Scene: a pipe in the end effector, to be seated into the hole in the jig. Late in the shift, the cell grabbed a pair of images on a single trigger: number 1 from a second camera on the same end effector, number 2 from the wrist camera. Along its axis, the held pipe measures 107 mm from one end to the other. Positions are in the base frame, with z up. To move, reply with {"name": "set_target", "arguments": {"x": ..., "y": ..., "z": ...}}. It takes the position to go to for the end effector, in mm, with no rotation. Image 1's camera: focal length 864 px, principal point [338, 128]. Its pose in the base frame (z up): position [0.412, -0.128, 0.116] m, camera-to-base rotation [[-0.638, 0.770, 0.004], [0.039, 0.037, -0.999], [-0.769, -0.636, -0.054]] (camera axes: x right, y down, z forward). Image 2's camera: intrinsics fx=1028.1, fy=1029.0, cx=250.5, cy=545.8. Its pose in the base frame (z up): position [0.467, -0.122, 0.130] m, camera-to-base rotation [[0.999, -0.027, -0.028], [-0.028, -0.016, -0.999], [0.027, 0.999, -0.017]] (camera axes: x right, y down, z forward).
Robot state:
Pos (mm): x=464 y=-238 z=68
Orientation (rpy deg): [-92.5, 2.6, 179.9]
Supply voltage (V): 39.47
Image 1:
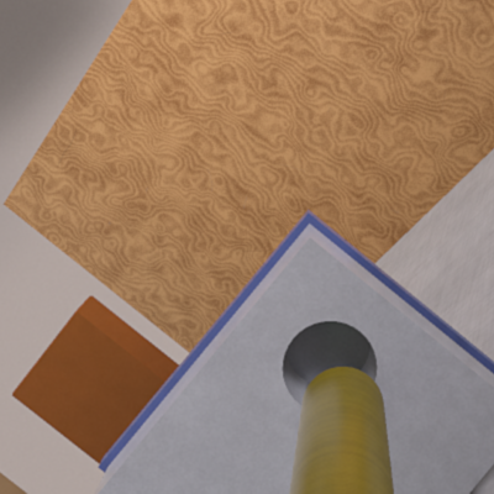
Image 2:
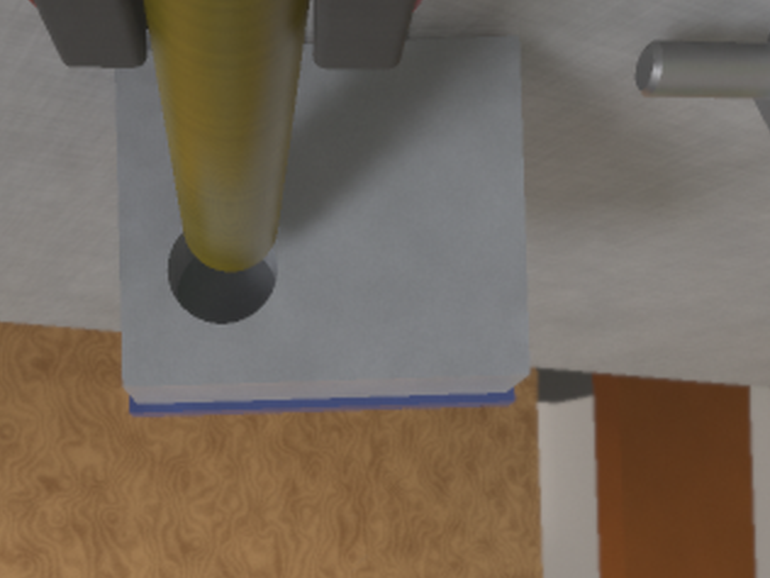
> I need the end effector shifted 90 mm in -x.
{"name": "set_target", "arguments": {"x": 374, "y": -238, "z": 68}}

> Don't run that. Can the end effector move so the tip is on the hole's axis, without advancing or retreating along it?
{"name": "set_target", "arguments": {"x": 462, "y": -238, "z": 73}}

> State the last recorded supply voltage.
39.47 V
